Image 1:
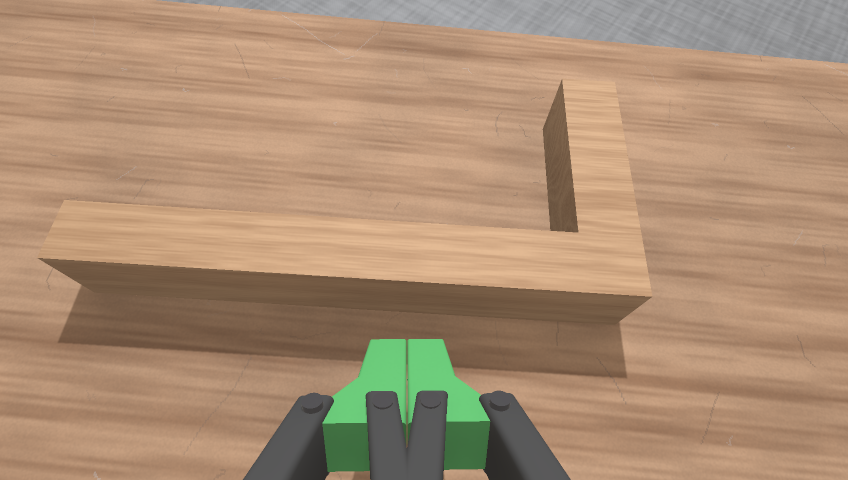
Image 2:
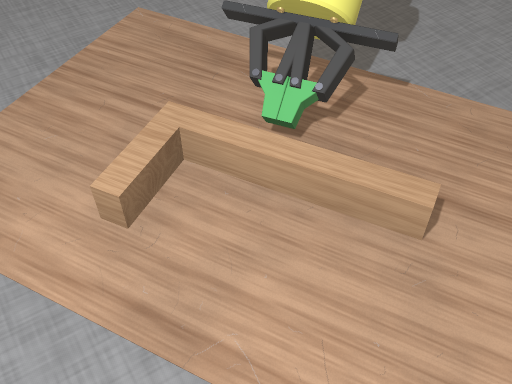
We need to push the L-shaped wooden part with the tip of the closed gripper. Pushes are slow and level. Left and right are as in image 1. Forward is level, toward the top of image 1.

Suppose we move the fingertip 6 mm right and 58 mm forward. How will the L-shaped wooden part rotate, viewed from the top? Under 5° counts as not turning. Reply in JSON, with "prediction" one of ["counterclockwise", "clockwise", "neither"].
{"prediction": "neither"}

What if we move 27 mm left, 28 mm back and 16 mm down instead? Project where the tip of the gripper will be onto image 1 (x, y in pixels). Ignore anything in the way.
[305, 476]

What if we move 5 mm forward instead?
[407, 342]

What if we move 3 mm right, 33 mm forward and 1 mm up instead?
[418, 250]

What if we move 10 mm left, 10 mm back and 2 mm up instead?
[365, 397]

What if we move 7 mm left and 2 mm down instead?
[381, 361]
